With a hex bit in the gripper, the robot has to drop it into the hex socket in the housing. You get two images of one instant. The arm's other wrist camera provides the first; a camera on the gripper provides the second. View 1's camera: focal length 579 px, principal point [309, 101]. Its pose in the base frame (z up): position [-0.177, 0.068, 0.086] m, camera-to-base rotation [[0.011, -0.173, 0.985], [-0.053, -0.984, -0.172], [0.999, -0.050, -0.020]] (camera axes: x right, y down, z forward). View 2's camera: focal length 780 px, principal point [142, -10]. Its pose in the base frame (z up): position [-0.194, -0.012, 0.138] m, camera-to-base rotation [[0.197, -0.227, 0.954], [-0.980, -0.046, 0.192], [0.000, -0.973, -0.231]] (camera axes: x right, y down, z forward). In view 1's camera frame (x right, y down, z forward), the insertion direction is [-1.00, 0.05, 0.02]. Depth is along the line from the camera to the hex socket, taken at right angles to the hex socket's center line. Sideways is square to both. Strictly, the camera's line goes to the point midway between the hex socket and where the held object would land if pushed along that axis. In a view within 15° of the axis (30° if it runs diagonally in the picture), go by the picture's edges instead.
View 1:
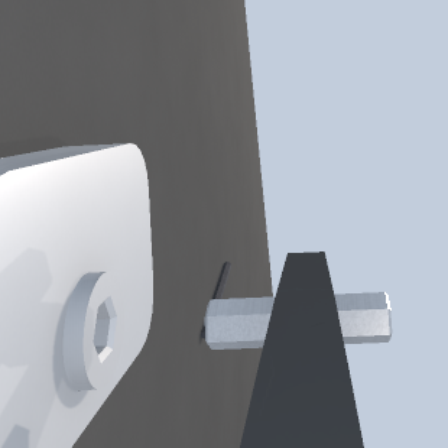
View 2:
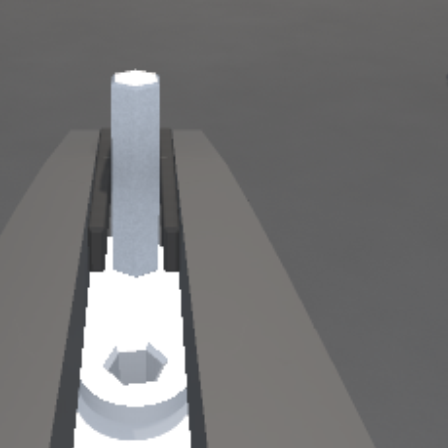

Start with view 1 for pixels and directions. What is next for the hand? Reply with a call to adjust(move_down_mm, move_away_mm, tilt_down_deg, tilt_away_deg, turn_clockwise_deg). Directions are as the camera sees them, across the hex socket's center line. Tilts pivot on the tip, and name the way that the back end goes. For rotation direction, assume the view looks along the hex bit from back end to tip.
adjust(-0.1, 0.0, 0, 0, 21)

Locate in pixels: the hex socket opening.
[105, 328]

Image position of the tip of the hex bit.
[208, 324]

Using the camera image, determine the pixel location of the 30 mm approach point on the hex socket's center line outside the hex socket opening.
[271, 321]

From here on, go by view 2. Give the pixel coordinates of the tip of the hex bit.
[135, 264]

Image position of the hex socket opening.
[135, 362]

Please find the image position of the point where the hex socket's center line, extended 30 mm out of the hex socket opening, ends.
[135, 201]

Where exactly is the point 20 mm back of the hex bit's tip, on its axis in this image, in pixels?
[135, 152]

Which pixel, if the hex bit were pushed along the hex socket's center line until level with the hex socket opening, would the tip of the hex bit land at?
[136, 362]

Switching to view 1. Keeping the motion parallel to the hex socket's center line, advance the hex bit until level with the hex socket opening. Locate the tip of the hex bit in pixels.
[105, 329]
